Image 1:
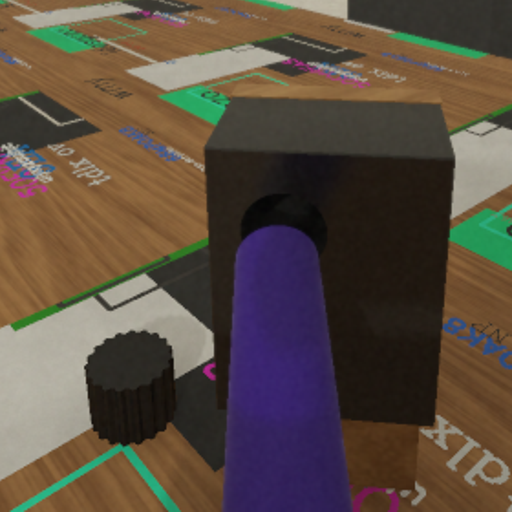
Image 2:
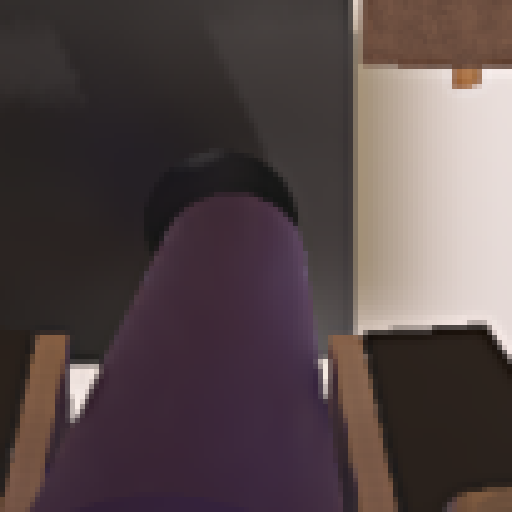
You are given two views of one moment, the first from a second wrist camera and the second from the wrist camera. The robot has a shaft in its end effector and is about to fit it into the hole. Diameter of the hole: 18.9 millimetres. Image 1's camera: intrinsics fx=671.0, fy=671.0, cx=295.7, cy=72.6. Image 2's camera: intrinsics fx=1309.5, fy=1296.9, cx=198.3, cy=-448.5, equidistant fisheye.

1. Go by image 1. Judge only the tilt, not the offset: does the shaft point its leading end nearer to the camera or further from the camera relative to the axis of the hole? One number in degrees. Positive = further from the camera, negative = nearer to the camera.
0

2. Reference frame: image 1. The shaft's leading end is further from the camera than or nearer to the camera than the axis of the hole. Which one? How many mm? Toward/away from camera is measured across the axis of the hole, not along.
nearer, 1.9 mm

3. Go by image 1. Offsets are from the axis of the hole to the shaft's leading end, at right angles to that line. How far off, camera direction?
1.9 mm too close to the camera.

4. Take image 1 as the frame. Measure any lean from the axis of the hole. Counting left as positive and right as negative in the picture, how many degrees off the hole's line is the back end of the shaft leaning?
-9°

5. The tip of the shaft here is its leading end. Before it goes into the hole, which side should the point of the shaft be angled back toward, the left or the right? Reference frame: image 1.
It should be angled back toward the right.

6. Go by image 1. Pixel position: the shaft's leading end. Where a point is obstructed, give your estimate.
(276, 254)

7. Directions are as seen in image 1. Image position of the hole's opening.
(283, 232)

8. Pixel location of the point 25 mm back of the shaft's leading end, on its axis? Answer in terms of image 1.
(280, 347)

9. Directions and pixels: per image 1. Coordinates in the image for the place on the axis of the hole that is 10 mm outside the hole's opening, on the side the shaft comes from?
(277, 259)

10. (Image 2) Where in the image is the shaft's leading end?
(232, 258)

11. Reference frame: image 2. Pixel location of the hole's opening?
(220, 223)

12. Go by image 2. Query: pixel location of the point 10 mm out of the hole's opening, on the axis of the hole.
(231, 239)

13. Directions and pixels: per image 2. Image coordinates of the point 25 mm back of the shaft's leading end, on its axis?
(225, 304)

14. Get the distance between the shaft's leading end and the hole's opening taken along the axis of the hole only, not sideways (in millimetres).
11.3 mm

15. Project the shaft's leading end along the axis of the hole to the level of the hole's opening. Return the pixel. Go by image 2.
(220, 238)

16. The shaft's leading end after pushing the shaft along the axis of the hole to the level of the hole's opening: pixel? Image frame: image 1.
(283, 224)

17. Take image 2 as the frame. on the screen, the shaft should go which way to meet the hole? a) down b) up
b

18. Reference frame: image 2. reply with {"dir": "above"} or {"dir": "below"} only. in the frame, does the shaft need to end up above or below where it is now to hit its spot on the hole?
{"dir": "above"}

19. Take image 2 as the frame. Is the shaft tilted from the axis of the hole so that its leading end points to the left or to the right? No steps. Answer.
right
